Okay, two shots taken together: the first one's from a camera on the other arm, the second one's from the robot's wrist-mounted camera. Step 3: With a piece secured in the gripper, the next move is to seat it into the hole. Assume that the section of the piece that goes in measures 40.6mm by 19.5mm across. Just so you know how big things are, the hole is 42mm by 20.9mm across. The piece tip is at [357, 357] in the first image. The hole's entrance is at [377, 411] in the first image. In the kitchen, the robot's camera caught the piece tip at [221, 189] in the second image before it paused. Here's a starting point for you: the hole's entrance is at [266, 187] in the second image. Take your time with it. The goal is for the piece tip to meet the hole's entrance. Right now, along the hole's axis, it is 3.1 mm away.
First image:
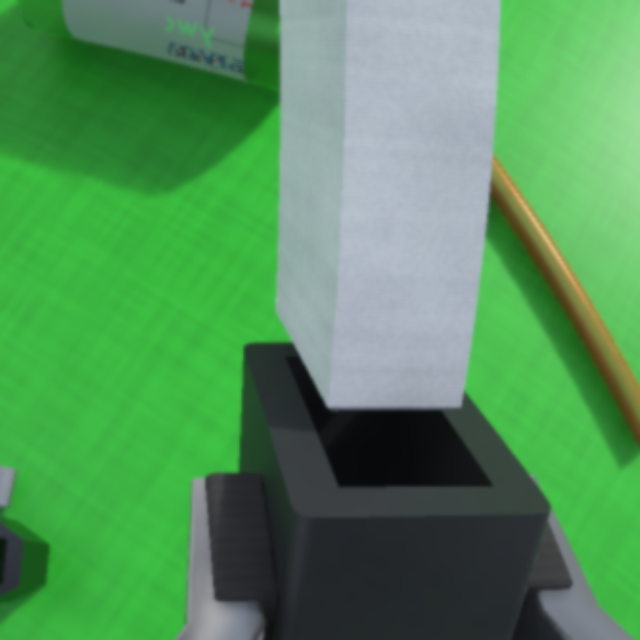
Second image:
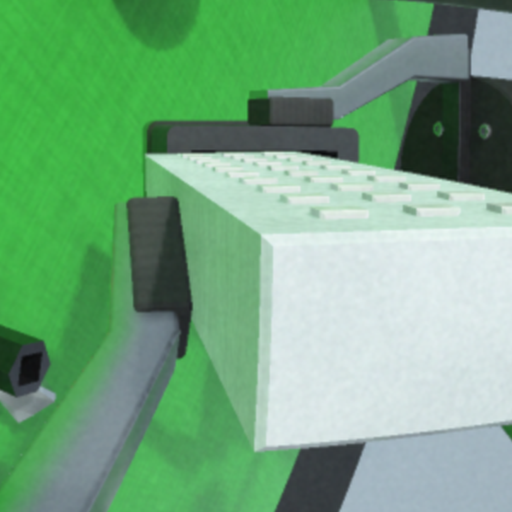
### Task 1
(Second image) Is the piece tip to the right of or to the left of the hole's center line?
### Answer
left
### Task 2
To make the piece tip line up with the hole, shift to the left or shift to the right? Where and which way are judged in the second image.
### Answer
right
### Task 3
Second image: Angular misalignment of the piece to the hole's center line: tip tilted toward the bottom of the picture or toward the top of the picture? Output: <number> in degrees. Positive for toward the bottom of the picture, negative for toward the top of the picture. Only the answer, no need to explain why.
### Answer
0
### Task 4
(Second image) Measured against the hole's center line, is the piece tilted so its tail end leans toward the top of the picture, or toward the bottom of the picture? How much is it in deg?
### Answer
0°
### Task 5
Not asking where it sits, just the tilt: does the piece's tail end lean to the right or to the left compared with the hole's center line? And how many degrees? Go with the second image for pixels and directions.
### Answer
0°
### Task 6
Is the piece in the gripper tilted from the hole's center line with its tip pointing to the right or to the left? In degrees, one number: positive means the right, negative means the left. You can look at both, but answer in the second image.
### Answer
0
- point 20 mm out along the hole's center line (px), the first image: [391, 279]
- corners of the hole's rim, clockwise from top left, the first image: [284, 356], [403, 357], [493, 486], [338, 487]
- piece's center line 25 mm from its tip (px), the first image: [369, 201]
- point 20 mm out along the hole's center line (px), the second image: [285, 195]
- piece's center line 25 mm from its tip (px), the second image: [239, 199]
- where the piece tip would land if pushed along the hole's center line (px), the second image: [219, 188]
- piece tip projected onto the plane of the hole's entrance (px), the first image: [356, 375]
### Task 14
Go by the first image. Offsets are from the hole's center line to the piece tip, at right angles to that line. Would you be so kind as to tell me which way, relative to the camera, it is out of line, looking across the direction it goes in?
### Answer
Away from the camera
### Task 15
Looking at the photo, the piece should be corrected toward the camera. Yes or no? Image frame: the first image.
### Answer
Yes
